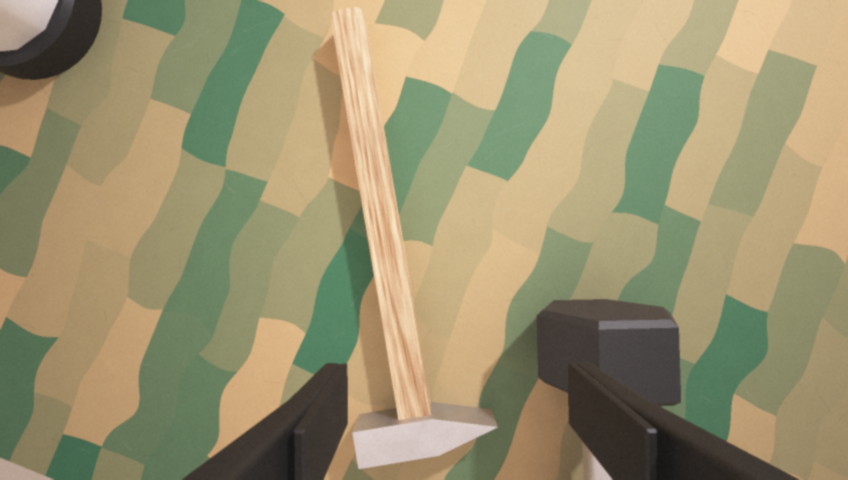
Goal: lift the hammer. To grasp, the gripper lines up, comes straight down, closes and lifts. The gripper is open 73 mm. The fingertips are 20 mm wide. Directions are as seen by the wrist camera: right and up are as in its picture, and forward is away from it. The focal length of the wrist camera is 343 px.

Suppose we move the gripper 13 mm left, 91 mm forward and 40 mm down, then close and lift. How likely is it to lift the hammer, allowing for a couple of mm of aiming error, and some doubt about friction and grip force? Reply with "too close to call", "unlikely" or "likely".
likely
